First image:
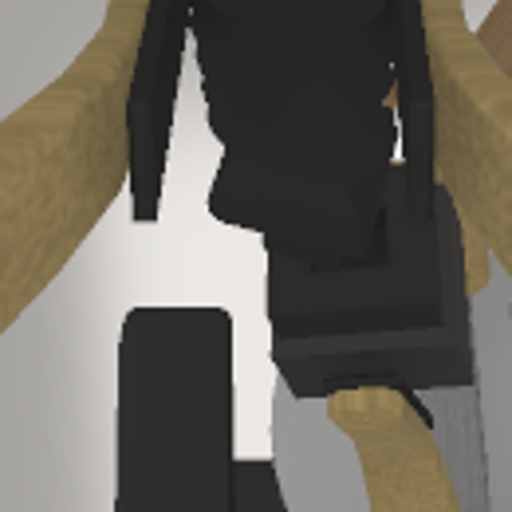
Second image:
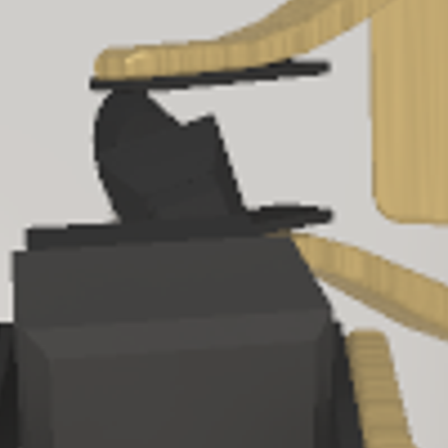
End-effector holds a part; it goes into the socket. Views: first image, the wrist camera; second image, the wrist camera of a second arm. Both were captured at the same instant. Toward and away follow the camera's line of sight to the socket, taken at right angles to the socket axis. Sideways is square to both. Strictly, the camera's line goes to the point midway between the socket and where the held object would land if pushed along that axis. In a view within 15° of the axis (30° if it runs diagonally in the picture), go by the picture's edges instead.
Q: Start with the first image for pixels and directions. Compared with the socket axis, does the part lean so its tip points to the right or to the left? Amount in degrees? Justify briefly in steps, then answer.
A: Tip at [310, 235]
30 mm back along its center line: [296, 90]
If it were straight, that would be at [241, 92]
The difference has a component of 50.8 px to the right
At about 11.16 px/mm, that's 50.8 / 11.16 = 4.6 mm
Its rear end leans asin(4.6 / 30) = 9° that way, so its tip points to the left
Answer: 9° left

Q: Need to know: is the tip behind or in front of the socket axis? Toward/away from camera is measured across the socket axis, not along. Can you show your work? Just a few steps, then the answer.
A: The first image: tip at [310, 235], socket at [347, 237]
The second image: tip at [202, 240], socket at [139, 336]
Let g be the gap along the axis, d the offset away from the first image's camera, and s the offset to the right in the first image
s ≈ -3.6 mm
In the first image it looks 1.8 mm out along the axis: 0.45 g + 0.89 d + 0.02 s = 1.8
In the second image it looks 7.9 mm across the axis (right is positive): -0.8 d - 0.61 s = 7.9
Solving: g = 18.3 mm, d = -7.1 mm
Answer: in front

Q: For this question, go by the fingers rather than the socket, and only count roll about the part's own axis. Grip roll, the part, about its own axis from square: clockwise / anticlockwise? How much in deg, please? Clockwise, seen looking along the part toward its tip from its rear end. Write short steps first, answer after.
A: Across its tip, its midline runs from [274, 225] to [347, 244]
Square in the fingers, that would run from [272, 235] to [348, 234]
So it's rolled about 16° clockwise
Answer: 16° clockwise

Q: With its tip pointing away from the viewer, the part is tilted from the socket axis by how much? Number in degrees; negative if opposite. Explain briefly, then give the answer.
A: Tip at [310, 235]
30 mm back along its center line: [296, 90]
If it were straight, that would be at [241, 92]
The difference has a component of 20.0 px toward the viewer
At about 9.48 px/mm, that's 20.0 / 9.48 = 2.1 mm
Its rear end leans asin(2.1 / 30) = 4° that way, so its tip points away from the viewer
Answer: 4

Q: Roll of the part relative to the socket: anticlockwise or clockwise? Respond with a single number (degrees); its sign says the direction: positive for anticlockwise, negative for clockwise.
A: -16

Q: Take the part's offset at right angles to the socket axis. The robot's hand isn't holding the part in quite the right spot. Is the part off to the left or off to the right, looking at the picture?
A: It's off to the left.

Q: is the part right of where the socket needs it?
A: no
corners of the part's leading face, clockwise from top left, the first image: [282, 200], [354, 218], [339, 270], [266, 251]
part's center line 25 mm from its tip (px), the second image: [165, 193]
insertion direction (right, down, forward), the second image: [0.15, 0.35, -0.93]
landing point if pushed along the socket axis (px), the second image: [239, 322]
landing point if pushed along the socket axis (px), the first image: [344, 304]
